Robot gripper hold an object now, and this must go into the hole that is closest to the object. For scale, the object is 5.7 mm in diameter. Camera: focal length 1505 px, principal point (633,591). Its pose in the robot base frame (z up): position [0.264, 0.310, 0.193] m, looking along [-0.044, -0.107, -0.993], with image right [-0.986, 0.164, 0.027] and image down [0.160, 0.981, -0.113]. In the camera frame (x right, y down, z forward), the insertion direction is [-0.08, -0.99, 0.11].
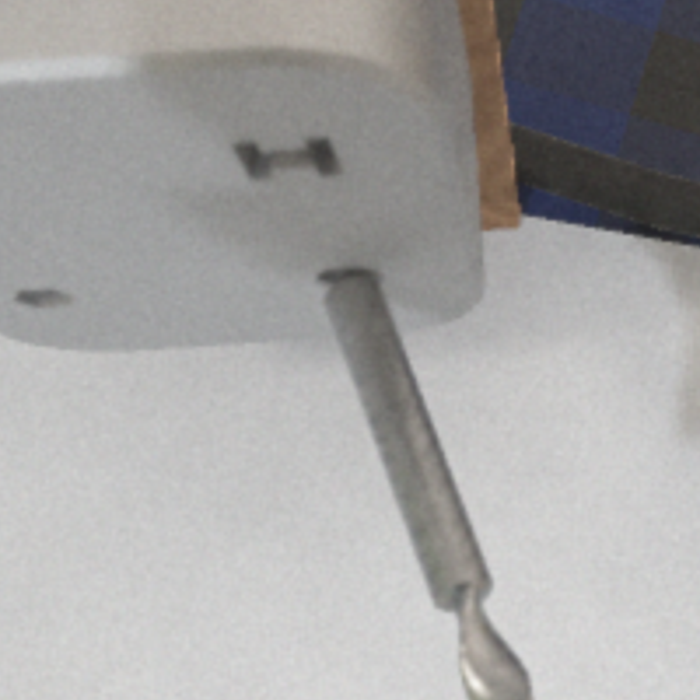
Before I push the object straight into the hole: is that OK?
No. Swing the object's back end 15 degrees left and 16 degrees away from the camera, pivoting on its leading end. Then guide it straight in.

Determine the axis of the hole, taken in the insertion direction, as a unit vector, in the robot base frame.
[-0.09, -1.00, 0.00]

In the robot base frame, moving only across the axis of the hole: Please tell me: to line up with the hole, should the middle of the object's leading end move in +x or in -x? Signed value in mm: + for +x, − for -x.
0.0

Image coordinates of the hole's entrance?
(349,279)

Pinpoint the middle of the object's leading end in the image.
(350,289)

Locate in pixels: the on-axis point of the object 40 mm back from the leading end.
(487,658)

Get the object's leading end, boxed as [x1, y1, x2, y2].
[327, 274, 373, 303]

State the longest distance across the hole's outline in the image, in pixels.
63 px

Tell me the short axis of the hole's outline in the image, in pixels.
20 px

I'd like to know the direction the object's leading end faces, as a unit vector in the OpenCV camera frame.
[-0.36, -0.87, 0.32]

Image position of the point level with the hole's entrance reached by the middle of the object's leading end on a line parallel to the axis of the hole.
(349,279)
